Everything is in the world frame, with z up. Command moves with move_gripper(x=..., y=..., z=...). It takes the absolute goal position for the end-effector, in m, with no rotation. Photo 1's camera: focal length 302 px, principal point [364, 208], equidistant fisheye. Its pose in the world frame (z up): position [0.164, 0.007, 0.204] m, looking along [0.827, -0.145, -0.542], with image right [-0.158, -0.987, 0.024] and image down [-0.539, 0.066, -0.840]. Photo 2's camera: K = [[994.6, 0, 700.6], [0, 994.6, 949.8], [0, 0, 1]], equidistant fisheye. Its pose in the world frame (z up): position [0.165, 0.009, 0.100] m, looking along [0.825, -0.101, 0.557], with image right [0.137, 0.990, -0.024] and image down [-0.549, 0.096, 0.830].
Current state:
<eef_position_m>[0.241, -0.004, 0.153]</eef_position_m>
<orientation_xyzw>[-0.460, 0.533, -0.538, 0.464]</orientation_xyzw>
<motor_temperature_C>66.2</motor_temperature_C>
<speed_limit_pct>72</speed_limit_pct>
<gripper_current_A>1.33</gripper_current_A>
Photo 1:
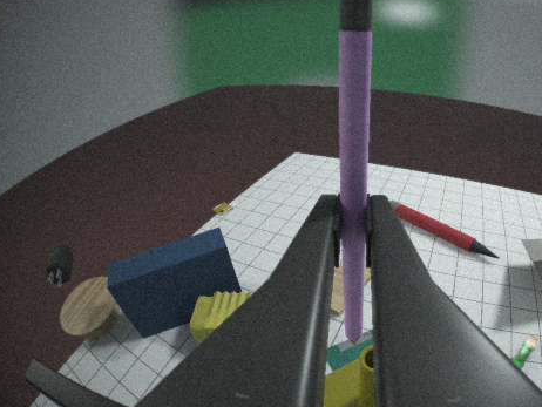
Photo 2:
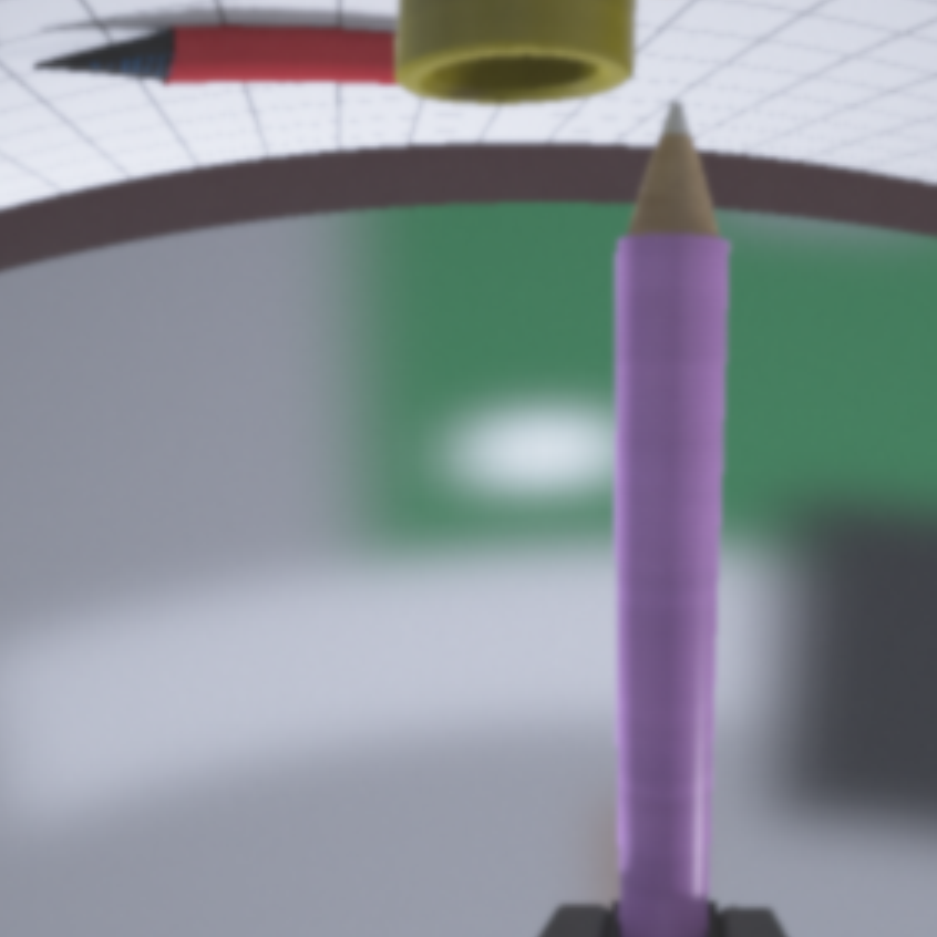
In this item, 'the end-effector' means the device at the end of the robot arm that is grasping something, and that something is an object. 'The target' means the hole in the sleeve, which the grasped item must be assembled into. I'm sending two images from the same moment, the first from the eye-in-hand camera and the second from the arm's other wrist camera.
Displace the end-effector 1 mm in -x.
move_gripper(x=0.240, y=-0.004, z=0.153)

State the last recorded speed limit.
72%

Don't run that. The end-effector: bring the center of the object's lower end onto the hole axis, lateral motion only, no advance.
move_gripper(x=0.233, y=-0.013, z=0.153)
